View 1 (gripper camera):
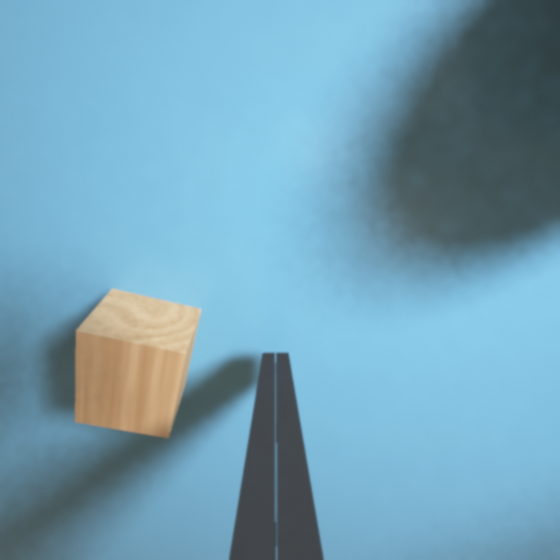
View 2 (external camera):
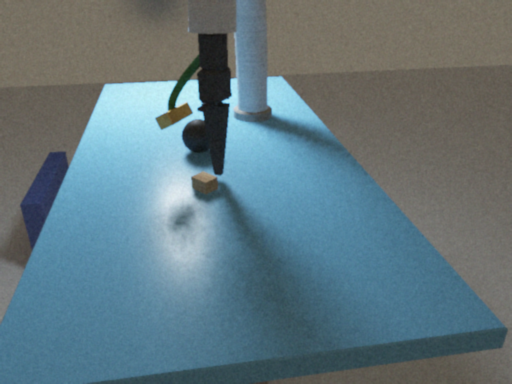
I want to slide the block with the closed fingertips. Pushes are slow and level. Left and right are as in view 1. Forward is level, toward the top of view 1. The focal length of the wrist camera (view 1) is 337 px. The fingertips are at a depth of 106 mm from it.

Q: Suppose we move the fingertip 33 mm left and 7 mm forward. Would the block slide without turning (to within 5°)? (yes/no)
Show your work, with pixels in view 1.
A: The push goes from (275, 365) to (165, 350).
In view 1, it goes mostly left.
The center of mass is at (140, 363). Projected to the push's height, it's at (143, 358).
The push's line passes above the center of mass.
Pushing left, above the center of mass, turns it counterclockwise.
Answer: no

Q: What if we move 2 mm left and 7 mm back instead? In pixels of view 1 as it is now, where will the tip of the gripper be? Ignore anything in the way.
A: (269, 381)

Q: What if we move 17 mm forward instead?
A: (275, 319)

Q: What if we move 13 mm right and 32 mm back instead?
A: (311, 432)

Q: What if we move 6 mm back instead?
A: (275, 379)

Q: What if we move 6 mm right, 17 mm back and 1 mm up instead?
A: (294, 406)
